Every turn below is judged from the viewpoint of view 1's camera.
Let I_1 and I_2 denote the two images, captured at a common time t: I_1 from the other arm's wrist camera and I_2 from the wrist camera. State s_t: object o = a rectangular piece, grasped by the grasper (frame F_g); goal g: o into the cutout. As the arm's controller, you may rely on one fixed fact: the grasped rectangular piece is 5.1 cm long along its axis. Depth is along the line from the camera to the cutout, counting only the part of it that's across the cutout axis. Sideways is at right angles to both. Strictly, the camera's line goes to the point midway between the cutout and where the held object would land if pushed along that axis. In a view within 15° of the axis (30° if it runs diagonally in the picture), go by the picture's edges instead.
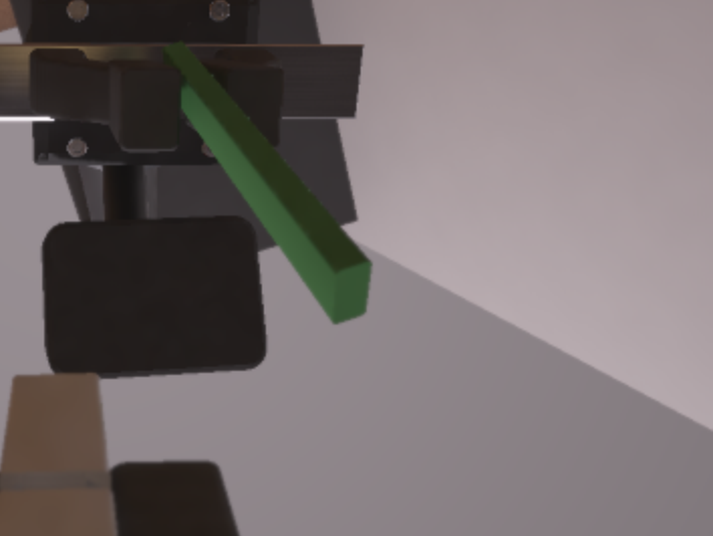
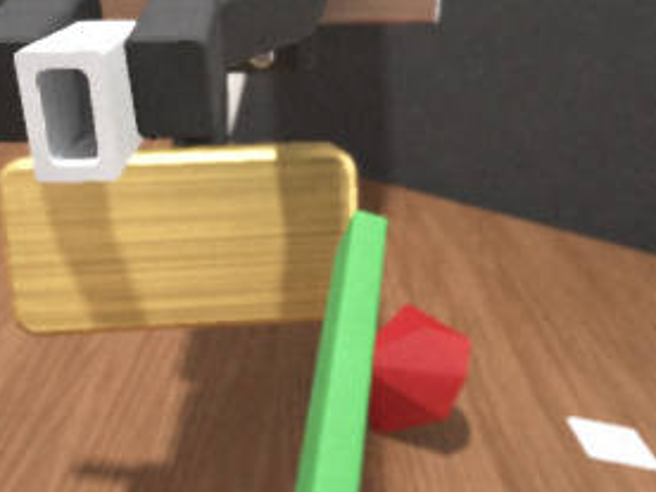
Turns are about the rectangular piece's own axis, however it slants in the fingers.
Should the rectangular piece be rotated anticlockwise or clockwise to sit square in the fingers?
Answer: Clockwise

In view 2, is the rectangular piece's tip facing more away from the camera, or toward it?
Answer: Away
